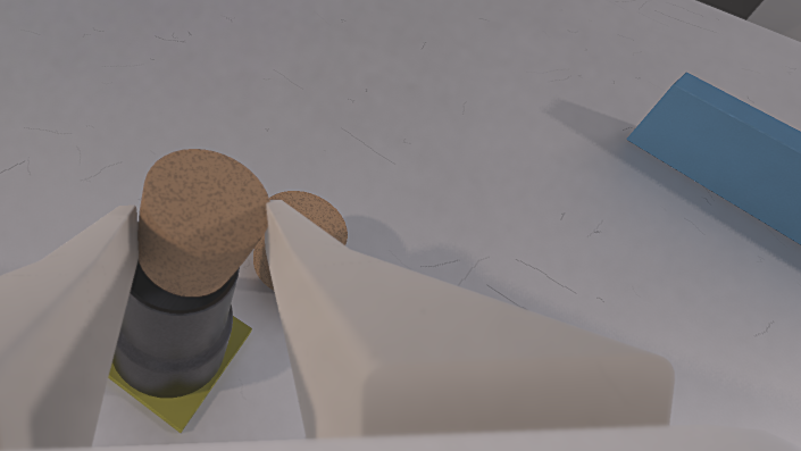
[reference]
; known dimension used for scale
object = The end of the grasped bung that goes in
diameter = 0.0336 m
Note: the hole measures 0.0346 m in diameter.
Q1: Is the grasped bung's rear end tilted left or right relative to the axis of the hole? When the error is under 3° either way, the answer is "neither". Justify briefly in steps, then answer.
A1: Lower end at [185, 252]
20 mm back along its center line: [202, 211]
If it were straight, that would be at [191, 210]
The difference has a component of 10.8 px right
At about 3.61 px/mm, that's 10.8 / 3.61 = 3.0 mm
Its rear end leans asin(3.0 / 20) = 9° that way, so its lower end points left
Final answer: Right

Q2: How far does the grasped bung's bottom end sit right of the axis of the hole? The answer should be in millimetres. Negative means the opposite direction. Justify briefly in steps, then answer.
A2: Lower end at [185, 252], hole at [178, 258]
Gap along the axis ≈ 2.4 mm
Pushed straight in, it lands at [185, 256]
Its miss has a component of 6.7 px right
Scale that way ≈ 3.3 px/mm
Offset = 6.7 / 3.3 = 2.0 mm
Final answer: 2.0
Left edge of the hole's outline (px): [121, 251]
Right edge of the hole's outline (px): [234, 266]
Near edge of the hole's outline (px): [171, 309]
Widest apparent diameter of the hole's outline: 114 px
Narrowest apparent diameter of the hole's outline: 96 px
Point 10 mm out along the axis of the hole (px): [180, 239]
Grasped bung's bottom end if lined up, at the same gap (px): [178, 254]
